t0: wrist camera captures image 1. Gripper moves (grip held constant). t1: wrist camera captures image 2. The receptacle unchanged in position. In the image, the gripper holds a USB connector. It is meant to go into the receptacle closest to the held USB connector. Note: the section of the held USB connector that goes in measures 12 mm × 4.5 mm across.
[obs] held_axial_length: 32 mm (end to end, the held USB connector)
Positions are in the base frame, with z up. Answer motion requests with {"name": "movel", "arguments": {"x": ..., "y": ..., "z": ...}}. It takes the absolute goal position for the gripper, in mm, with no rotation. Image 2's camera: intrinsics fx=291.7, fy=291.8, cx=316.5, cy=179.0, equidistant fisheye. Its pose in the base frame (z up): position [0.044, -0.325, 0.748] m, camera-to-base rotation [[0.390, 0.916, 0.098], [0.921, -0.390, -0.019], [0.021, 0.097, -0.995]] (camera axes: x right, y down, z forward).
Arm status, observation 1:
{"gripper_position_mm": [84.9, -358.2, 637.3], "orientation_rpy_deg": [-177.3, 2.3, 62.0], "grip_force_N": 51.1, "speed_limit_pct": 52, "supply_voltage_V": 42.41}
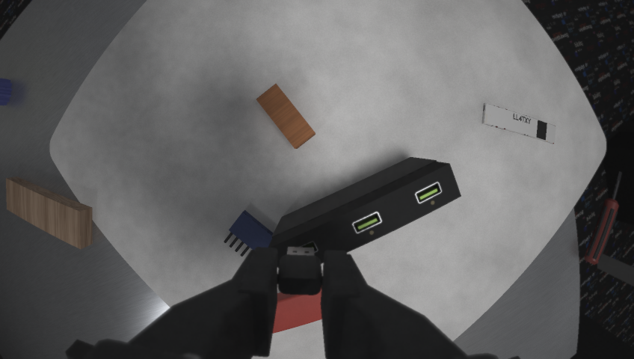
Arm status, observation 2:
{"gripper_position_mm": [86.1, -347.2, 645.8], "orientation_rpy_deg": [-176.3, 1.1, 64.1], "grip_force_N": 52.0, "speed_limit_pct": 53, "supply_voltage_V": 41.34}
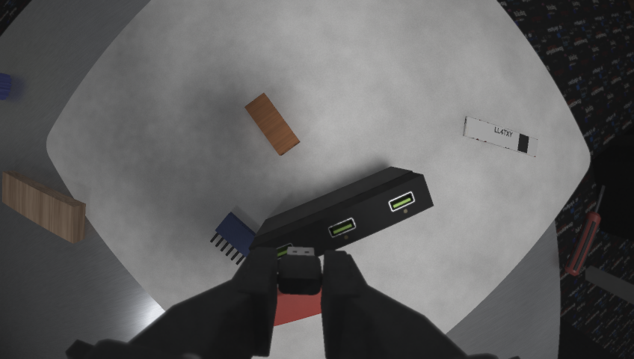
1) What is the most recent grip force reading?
52.0 N
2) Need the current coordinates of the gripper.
[86.1, -347.2, 645.8]
